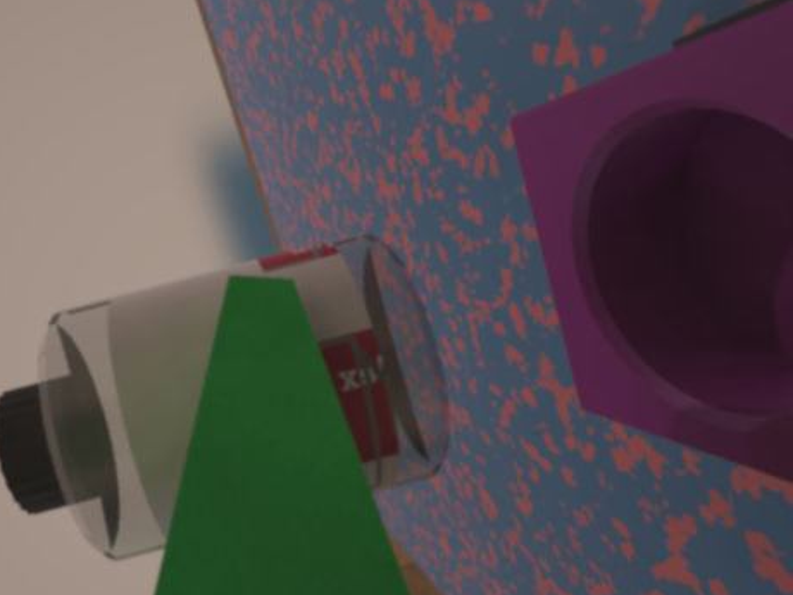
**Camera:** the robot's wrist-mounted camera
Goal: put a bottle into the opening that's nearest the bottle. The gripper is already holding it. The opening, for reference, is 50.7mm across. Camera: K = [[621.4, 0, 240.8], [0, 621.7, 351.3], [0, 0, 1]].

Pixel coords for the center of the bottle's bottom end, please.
[400, 352]
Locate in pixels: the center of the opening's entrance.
[687, 272]
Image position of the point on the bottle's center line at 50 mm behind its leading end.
[145, 419]
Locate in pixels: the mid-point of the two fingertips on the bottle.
[241, 366]
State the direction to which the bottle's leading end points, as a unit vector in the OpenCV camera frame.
[0.97, -0.25, 0.02]
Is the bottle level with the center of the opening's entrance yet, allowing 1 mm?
No
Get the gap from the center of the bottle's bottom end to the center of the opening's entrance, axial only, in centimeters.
4.22 cm
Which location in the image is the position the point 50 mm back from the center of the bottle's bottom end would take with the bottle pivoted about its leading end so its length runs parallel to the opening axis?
[151, 444]
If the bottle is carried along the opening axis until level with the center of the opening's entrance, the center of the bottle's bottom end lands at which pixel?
[599, 279]
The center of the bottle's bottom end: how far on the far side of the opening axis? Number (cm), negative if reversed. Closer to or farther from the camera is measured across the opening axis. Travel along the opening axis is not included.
2.05
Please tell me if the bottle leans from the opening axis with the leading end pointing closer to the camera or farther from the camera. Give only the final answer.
Closer
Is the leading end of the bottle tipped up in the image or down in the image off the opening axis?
Down
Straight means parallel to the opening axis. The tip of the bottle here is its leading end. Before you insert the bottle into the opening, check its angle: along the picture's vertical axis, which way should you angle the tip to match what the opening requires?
Up
